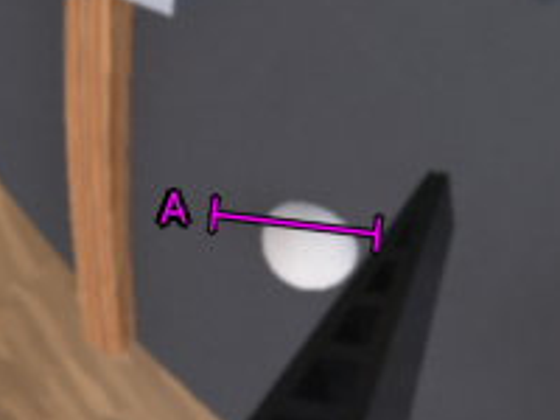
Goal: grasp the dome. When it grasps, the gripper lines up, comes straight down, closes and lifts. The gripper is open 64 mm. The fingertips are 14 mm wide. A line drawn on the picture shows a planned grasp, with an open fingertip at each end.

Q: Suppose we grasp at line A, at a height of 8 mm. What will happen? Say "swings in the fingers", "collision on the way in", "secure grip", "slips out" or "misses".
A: slips out
